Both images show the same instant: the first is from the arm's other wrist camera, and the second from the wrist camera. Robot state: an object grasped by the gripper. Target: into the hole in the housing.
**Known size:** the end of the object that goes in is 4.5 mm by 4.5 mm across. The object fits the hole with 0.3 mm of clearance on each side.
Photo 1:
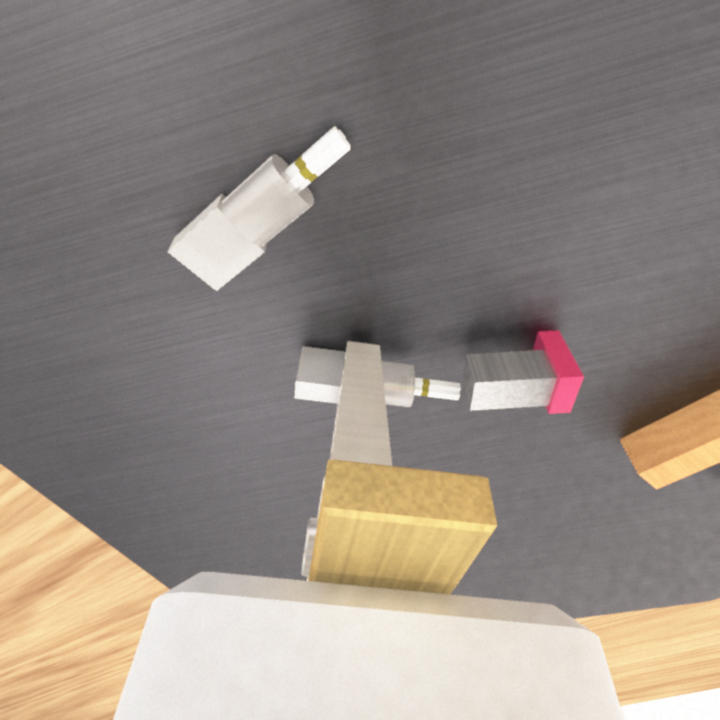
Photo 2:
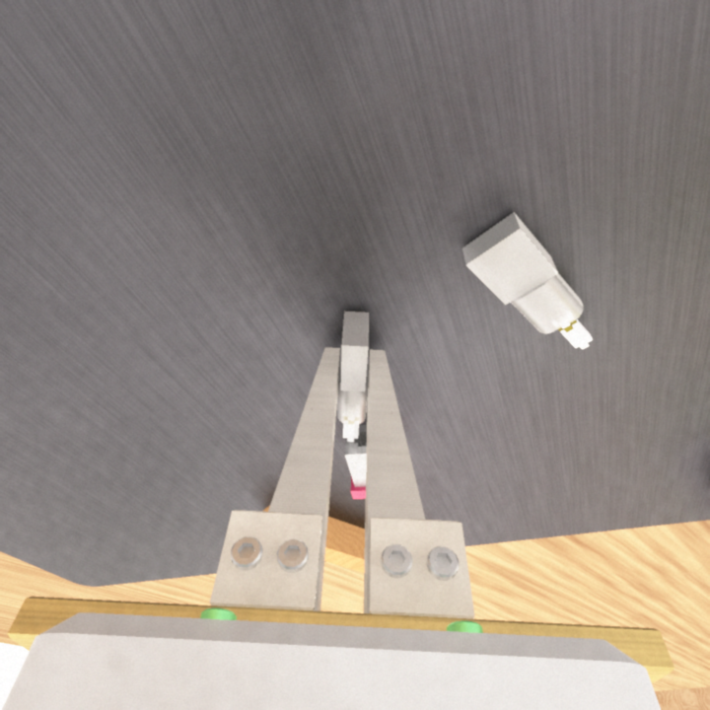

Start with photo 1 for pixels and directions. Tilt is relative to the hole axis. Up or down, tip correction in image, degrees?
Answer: Up 10°

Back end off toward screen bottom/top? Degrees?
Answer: Toward screen top, 10°

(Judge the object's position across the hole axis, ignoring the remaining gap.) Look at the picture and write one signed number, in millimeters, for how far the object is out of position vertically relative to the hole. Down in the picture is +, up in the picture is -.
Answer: +2.3 mm

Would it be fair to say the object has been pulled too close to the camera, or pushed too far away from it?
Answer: pushed

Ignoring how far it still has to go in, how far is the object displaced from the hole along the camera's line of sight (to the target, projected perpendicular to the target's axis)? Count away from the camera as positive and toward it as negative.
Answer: +2.3 mm

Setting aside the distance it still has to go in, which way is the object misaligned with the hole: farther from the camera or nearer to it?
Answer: Farther

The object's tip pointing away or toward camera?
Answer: away
